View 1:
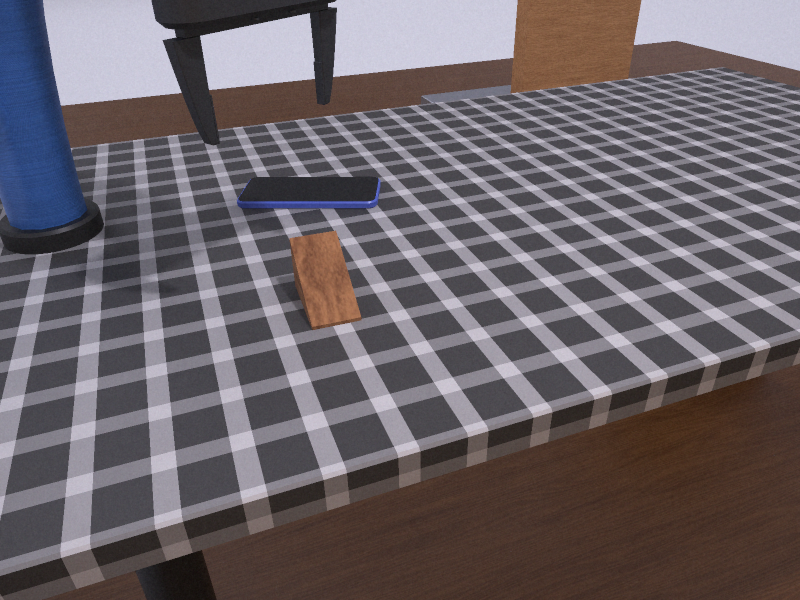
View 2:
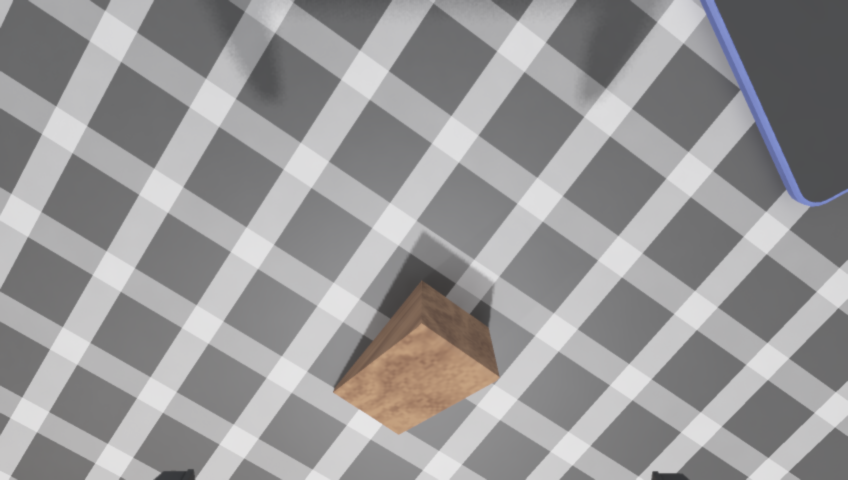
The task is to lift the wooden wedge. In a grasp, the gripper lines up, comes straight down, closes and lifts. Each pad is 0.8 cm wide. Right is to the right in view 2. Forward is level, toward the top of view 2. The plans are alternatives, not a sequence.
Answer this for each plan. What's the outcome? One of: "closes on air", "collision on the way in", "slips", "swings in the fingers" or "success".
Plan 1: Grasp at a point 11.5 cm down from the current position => slips
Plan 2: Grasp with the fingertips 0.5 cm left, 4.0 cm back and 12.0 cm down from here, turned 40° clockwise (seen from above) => success
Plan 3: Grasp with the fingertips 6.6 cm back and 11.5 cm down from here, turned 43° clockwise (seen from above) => closes on air
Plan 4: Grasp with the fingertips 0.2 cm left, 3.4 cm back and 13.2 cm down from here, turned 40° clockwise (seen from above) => success
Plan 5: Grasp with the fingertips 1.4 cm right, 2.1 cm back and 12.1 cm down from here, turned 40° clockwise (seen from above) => success
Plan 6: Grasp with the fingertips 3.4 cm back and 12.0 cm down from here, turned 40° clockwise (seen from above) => success
